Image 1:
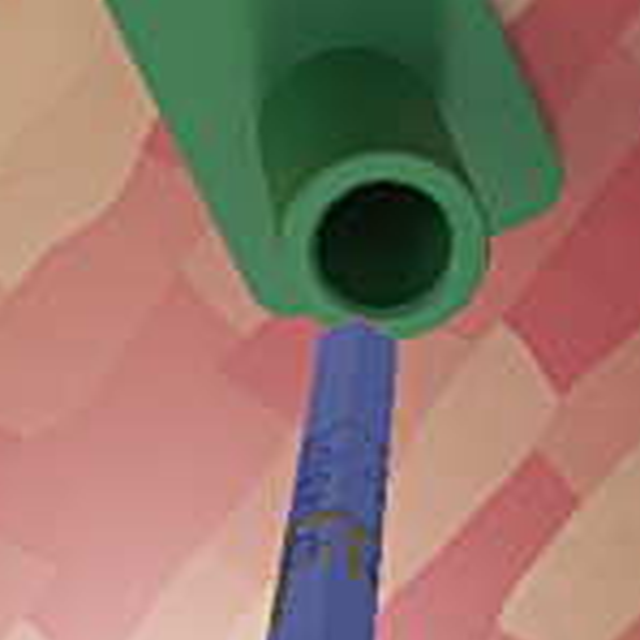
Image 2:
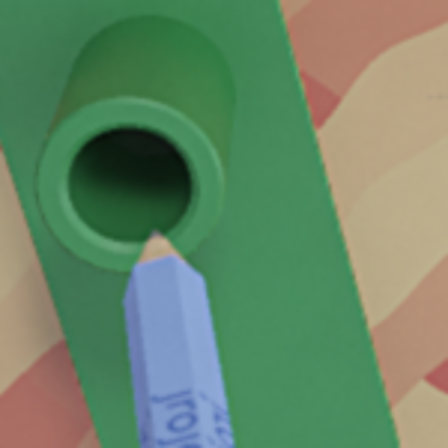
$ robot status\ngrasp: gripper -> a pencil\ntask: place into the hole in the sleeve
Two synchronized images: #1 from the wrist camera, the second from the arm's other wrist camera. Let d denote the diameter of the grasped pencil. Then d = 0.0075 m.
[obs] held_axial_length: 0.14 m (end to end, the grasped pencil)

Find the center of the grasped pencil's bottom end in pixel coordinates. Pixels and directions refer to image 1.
[362, 316]
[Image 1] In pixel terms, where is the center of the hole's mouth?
[385, 248]
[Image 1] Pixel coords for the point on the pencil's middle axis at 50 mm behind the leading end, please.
[327, 589]
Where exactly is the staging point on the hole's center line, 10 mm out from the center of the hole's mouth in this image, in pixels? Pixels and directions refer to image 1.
[400, 295]
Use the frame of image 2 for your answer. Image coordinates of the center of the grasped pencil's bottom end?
[155, 234]
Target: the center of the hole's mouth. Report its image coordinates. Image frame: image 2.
[128, 188]
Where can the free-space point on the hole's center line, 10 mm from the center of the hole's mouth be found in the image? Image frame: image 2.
[119, 227]
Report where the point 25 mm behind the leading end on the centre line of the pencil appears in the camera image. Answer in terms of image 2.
[176, 381]
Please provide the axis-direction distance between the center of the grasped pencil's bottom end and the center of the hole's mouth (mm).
12.3 mm
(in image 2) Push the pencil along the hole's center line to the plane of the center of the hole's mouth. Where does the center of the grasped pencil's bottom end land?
[165, 186]
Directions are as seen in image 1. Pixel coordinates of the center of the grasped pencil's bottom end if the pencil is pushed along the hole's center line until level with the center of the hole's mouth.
[346, 257]
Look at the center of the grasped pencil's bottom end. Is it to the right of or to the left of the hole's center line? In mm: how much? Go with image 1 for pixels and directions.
left, 3.7 mm
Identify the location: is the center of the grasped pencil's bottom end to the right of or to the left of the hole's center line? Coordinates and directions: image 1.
left
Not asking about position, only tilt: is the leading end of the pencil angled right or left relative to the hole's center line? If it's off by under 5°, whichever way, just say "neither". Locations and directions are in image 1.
right
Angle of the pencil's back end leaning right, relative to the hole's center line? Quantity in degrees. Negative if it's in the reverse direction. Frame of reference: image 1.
-8
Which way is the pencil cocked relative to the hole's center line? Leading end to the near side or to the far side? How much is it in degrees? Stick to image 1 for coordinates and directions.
far side, 7°
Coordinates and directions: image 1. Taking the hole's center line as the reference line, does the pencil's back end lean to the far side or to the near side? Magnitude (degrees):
near side, 7°
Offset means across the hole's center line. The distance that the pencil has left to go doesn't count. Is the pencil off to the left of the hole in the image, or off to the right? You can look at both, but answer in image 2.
It's off to the right.
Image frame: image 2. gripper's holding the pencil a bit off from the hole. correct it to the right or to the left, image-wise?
to the left
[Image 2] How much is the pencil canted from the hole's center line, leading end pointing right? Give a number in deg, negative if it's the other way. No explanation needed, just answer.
-10
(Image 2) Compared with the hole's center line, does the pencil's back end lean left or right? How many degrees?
right, 10°
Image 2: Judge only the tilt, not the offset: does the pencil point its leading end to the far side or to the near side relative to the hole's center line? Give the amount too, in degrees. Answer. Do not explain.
near side, 5°
